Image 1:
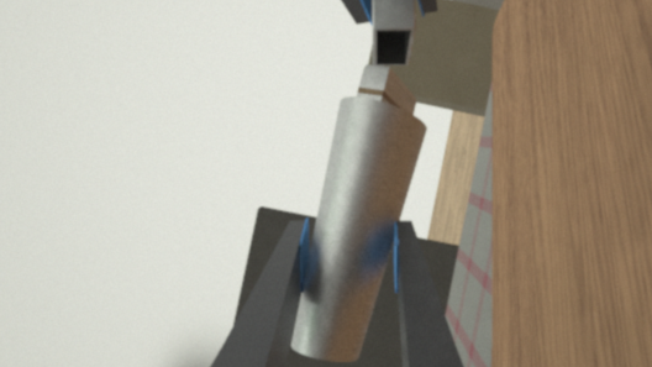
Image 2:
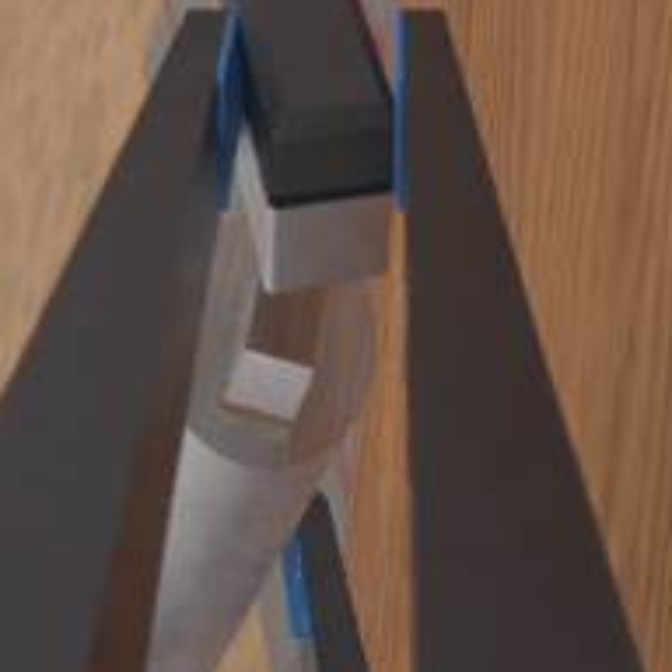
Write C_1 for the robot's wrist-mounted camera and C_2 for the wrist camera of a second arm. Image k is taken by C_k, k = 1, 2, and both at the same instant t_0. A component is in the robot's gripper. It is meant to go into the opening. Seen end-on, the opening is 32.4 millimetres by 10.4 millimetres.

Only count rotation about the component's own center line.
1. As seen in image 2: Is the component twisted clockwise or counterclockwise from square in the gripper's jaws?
Clockwise
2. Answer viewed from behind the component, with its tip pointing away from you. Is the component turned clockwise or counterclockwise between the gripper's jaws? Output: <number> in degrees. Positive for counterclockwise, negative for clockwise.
20.3
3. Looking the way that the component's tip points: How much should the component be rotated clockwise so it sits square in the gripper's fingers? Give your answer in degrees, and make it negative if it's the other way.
20.3
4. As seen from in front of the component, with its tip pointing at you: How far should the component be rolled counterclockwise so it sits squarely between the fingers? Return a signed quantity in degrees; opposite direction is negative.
20.3
